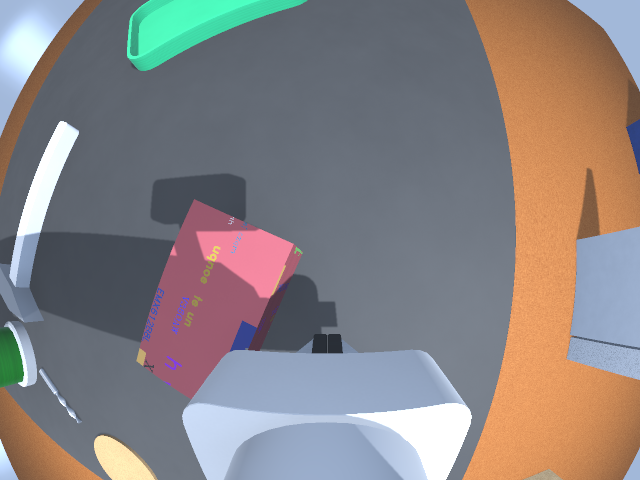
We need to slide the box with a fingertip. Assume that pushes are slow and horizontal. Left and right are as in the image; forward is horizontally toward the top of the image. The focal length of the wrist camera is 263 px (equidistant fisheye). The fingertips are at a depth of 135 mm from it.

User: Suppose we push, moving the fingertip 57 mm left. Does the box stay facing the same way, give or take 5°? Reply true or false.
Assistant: false

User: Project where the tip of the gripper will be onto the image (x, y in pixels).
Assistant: (226, 337)

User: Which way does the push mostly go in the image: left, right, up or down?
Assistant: left
